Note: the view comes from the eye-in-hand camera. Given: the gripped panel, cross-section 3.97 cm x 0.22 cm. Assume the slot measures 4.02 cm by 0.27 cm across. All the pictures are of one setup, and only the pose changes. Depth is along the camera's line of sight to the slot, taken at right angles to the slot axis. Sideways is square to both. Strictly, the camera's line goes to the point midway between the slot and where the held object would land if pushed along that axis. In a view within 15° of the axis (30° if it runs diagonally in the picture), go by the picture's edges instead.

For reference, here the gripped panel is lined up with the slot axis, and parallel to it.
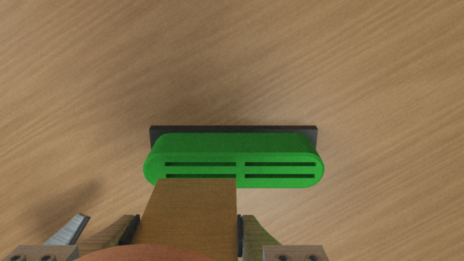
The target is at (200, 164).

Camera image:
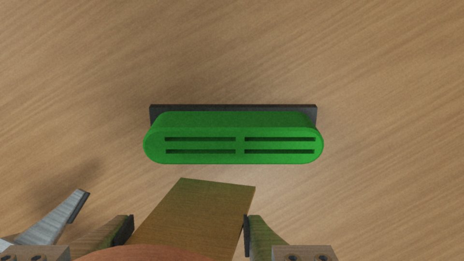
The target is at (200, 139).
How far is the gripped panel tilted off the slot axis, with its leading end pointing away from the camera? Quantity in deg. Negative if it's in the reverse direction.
0

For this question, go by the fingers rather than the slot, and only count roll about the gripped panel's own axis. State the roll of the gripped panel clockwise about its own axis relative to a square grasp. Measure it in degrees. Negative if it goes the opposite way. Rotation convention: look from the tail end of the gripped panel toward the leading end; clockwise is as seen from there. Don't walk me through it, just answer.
0
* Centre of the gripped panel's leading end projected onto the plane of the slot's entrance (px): (219, 162)

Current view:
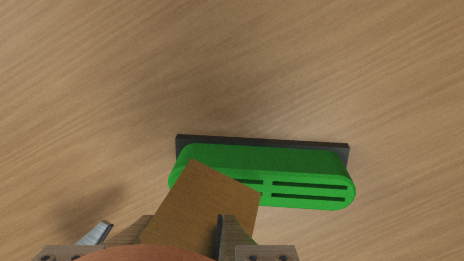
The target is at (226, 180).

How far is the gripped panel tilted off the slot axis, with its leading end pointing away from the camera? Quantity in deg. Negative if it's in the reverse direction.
-4

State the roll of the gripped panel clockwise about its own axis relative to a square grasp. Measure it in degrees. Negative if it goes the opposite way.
24
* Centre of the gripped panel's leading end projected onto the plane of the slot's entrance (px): (227, 166)

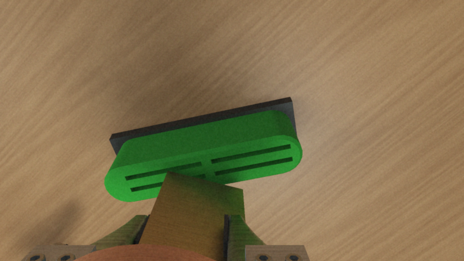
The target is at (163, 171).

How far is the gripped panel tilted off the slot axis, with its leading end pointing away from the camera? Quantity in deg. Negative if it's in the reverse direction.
8

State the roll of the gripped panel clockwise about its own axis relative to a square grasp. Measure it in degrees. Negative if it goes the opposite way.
16
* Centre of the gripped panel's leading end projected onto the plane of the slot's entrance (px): (205, 180)

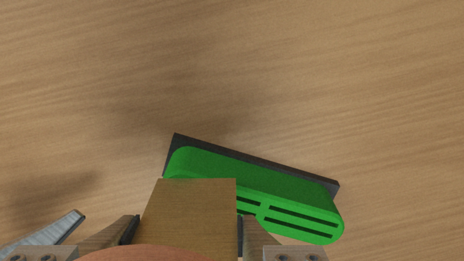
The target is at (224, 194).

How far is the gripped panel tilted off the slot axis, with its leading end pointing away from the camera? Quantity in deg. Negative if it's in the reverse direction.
0

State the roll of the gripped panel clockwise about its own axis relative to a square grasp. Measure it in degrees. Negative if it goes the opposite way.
0
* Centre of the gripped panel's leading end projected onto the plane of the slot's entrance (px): (197, 179)

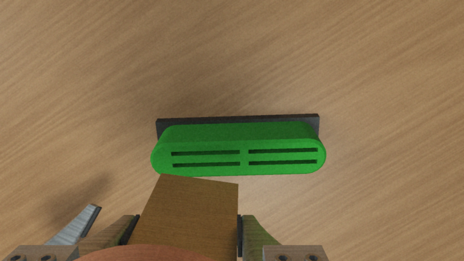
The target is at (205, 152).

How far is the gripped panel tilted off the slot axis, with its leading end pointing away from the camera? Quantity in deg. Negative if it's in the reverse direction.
0

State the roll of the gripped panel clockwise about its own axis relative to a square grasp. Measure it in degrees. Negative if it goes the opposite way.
8
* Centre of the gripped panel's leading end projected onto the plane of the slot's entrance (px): (204, 158)

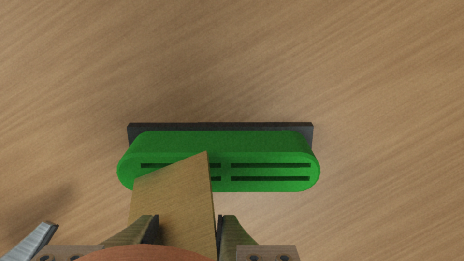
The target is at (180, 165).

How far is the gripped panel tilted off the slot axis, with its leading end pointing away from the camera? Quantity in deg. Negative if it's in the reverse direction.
-12

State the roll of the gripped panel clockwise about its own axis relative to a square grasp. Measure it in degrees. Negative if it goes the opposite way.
-22
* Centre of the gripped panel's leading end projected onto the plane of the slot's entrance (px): (171, 165)

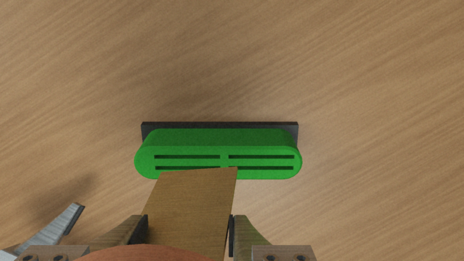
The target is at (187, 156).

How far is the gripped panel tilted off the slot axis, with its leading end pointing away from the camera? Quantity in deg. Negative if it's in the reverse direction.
-11

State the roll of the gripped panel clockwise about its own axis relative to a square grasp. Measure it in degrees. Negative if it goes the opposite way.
-10
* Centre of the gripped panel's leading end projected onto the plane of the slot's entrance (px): (204, 144)
